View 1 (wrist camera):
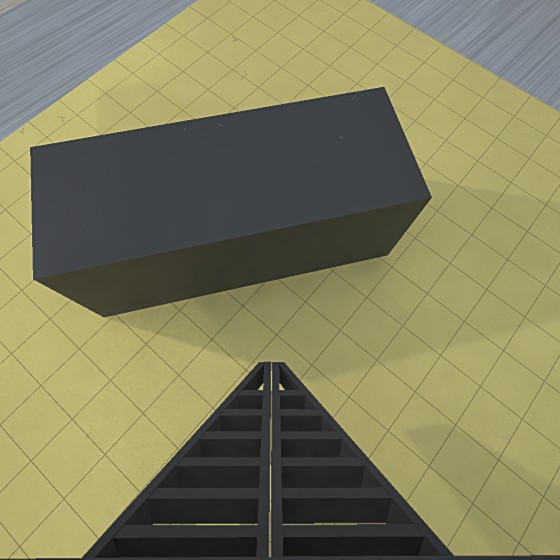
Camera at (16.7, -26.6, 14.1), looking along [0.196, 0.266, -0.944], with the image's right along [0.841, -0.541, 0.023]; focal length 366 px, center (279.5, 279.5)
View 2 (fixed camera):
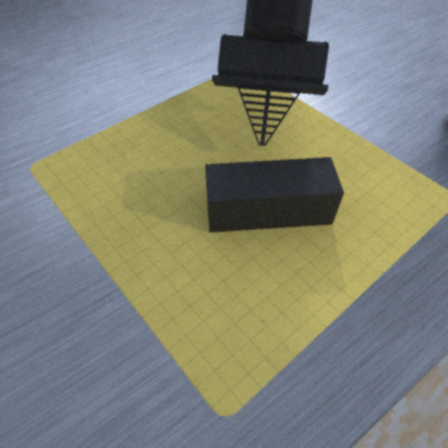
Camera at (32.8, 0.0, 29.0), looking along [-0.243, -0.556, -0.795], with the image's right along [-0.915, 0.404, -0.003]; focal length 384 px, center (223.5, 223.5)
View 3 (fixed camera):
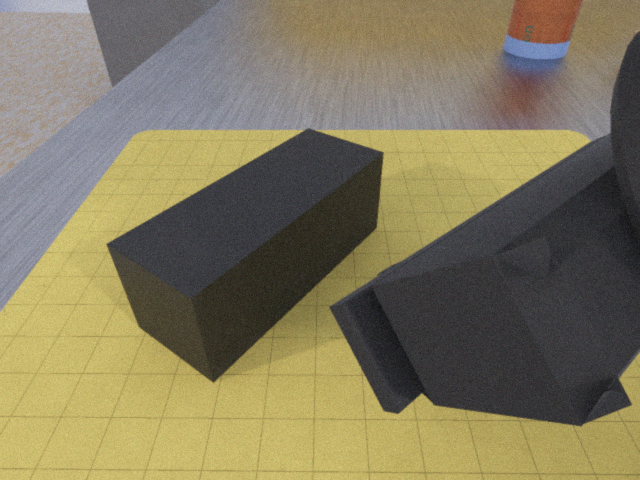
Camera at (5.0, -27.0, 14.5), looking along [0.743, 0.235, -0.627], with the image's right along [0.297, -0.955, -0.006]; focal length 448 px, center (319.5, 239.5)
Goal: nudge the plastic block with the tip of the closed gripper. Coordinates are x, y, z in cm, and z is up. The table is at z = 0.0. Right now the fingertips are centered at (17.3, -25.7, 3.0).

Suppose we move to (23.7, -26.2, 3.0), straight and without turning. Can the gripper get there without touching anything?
Yes.

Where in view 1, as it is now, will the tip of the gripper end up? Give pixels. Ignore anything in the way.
(445, 275)

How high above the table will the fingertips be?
3.0 cm

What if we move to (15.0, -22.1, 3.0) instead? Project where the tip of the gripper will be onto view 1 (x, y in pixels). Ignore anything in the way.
(146, 309)

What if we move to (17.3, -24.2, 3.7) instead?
(243, 322)

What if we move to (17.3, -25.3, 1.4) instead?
(265, 365)
